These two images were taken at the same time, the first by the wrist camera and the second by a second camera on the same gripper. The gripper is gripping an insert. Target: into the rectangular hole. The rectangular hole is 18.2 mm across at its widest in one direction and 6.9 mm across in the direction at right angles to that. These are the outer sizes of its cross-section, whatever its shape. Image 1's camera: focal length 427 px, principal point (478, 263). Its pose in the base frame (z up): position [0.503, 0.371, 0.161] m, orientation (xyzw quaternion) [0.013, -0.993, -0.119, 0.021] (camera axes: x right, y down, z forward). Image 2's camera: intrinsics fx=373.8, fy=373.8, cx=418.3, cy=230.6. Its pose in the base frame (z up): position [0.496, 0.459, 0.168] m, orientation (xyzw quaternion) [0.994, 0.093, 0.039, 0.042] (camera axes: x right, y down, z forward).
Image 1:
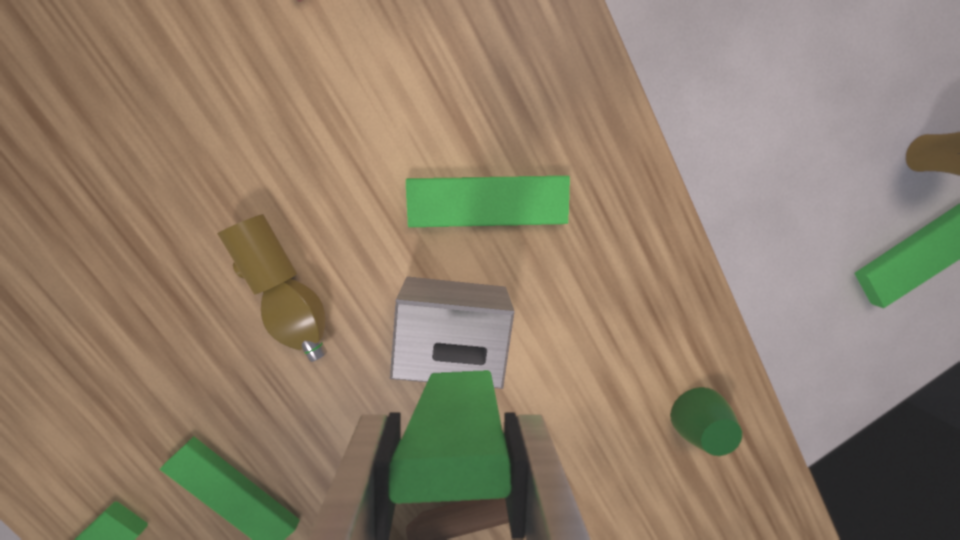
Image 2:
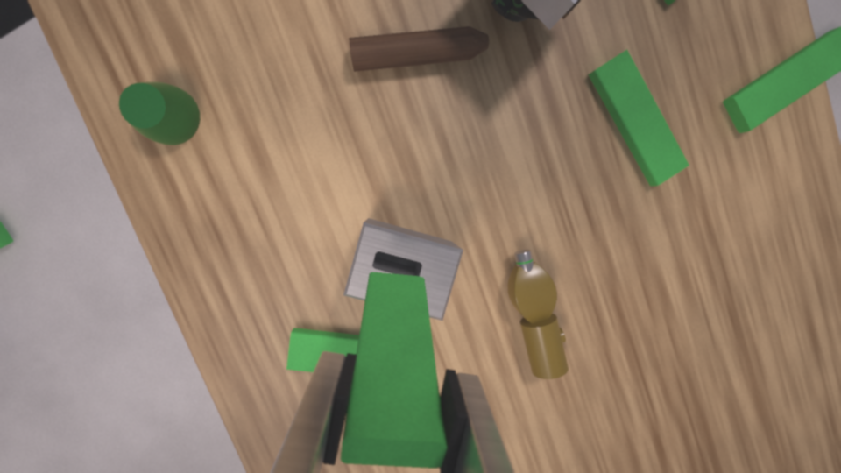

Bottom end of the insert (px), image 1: (460, 382)
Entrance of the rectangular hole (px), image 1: (459, 354)
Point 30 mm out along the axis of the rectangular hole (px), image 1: (459, 403)
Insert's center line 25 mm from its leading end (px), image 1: (457, 408)
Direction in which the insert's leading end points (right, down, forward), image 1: [-0.01, 0.04, 1.00]
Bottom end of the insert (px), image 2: (396, 282)
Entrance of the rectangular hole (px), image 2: (397, 265)
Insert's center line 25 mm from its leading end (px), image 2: (395, 331)
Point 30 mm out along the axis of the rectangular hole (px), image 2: (398, 283)
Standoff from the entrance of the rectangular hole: 21.8 mm
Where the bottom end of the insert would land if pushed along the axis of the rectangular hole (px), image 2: (395, 269)
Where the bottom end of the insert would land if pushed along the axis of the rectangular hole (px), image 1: (460, 349)
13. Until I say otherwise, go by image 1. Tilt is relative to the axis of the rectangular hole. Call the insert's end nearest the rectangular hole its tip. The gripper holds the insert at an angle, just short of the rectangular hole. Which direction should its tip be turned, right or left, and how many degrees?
Left, 2 degrees
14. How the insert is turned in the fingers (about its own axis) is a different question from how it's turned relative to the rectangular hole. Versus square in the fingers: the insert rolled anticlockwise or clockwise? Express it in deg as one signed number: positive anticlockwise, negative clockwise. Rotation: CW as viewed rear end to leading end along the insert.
4
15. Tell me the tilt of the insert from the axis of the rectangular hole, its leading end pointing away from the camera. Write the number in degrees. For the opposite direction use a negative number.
16
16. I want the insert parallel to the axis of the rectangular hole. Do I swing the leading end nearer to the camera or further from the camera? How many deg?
16° nearer
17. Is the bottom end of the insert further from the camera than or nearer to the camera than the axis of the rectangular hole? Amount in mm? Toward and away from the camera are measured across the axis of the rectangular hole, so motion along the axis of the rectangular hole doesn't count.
1.7 mm nearer
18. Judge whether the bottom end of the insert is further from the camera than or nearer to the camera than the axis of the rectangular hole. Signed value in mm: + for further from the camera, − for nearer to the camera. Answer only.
-1.7
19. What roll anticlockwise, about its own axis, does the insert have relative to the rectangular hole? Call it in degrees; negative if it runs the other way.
9
